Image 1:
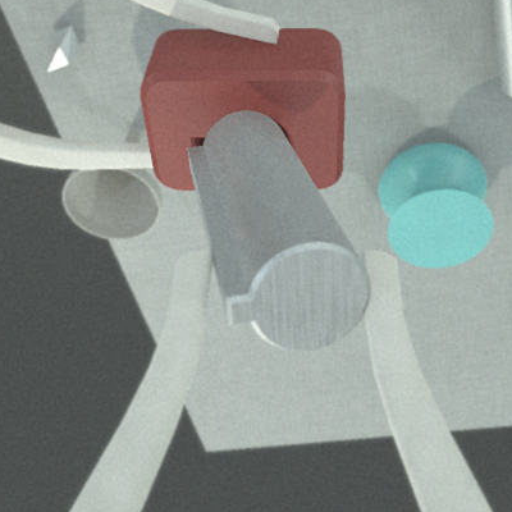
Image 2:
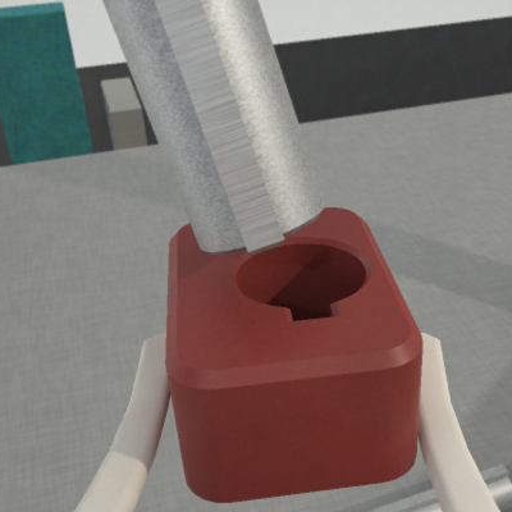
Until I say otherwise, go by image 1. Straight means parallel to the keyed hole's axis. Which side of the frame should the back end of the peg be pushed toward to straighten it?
Left

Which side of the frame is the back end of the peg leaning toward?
Right

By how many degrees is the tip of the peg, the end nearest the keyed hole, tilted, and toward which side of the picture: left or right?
11.0° to the left

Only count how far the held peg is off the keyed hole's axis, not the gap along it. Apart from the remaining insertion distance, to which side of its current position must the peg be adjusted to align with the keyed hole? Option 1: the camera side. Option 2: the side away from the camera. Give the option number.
2

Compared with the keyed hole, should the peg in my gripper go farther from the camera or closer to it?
It should go farther from the camera.

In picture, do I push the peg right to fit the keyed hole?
Yes

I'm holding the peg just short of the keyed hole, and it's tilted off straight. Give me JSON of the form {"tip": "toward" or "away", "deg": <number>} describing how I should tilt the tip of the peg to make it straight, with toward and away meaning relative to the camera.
{"tip": "toward", "deg": 16.4}
